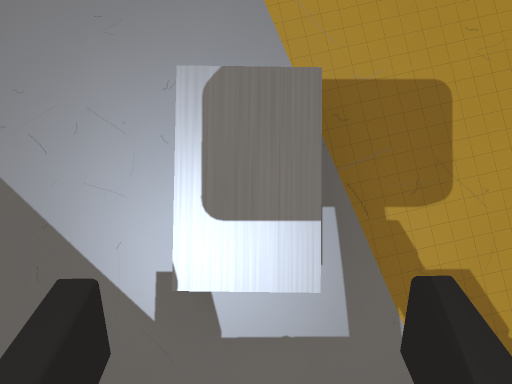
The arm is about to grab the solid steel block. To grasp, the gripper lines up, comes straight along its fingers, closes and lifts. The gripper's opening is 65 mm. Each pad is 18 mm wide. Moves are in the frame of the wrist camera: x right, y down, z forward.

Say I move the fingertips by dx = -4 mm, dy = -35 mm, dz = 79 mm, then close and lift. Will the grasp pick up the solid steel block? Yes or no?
Yes
